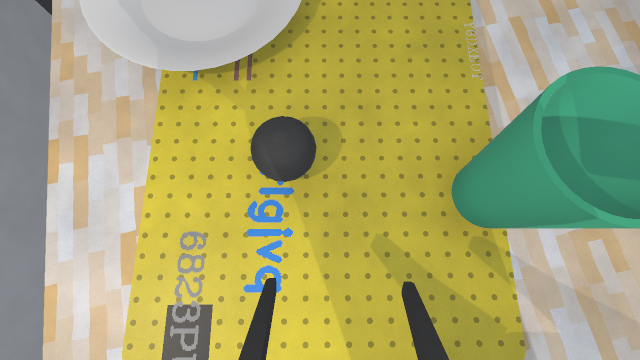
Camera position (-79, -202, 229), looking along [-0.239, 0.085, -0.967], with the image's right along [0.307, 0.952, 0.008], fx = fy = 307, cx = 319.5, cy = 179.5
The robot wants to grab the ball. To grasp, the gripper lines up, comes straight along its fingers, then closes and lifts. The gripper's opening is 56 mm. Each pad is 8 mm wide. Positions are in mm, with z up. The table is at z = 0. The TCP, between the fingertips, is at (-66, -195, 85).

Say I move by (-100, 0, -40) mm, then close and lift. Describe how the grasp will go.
It slips out of the fingers as they lift.
